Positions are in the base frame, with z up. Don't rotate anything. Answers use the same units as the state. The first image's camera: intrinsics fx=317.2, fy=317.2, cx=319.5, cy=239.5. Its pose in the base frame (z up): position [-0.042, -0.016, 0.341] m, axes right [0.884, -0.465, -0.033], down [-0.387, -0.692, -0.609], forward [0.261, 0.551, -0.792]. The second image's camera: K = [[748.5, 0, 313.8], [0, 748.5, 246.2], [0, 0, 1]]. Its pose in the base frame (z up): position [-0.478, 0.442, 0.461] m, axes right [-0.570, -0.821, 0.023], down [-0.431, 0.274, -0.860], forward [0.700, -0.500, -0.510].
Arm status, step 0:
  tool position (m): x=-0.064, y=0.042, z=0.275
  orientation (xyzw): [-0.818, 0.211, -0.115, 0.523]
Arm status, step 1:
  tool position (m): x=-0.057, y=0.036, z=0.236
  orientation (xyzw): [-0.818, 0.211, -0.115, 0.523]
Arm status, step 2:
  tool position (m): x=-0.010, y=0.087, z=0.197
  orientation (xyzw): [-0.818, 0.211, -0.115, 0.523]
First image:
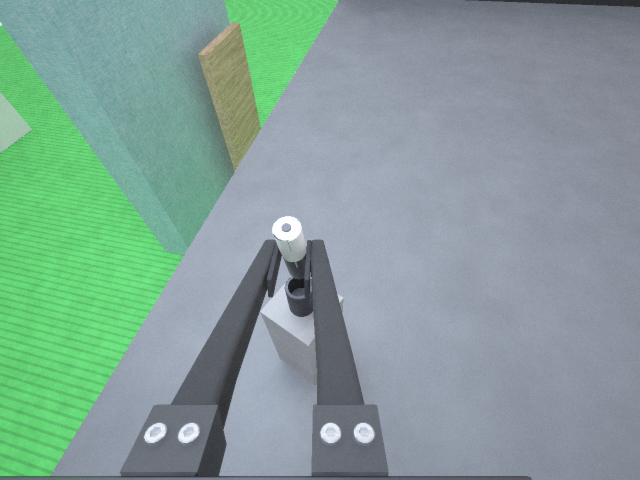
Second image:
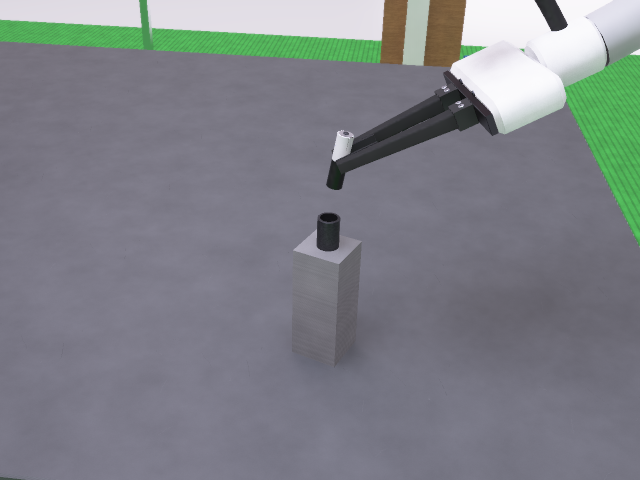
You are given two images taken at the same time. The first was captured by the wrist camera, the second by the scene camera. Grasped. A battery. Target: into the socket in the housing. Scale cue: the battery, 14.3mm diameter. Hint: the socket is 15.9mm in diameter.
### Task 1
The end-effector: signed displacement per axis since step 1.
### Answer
x=0.047, y=0.051, z=-0.039
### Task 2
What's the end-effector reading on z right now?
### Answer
0.197 m
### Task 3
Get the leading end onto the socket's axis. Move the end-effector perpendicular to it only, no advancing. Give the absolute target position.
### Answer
x=-0.011, y=0.092, z=0.197
